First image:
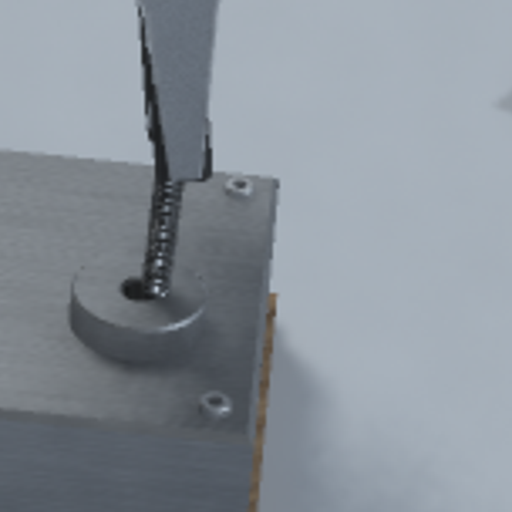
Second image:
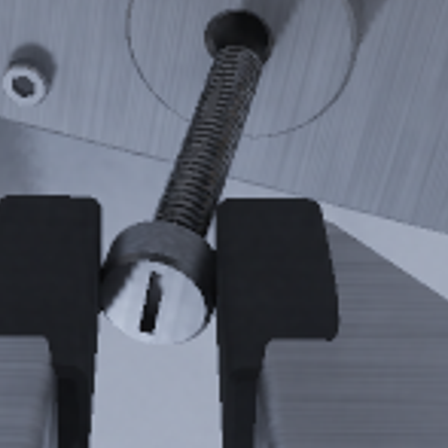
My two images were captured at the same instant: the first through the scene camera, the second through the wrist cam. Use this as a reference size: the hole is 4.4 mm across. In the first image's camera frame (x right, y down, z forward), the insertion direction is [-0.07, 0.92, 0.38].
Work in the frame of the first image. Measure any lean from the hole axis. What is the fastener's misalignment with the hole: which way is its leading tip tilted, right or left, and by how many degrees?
Left, 2.1 degrees
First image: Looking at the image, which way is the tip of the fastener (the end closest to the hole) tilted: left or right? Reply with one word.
left
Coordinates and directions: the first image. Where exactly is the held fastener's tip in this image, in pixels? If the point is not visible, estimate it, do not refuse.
(155, 288)
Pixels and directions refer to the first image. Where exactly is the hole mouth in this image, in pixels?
(139, 289)
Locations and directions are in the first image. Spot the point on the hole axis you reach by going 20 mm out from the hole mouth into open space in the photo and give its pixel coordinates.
(149, 160)
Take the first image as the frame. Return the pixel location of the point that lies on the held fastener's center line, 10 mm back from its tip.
(163, 224)
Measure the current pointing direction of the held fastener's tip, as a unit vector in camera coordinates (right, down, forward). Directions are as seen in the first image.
[-0.11, 0.92, 0.39]
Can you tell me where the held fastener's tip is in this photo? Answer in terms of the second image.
(238, 65)
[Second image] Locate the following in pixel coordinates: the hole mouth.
(238, 40)
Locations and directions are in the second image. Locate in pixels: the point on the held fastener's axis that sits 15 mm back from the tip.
(198, 175)
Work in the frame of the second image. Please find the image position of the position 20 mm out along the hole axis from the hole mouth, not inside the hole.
(185, 181)
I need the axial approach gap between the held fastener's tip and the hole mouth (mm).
0.2 mm
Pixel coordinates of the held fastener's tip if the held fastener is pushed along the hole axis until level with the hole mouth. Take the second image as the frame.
(238, 64)
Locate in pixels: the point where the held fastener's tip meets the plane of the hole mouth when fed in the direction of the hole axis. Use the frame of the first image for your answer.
(155, 289)
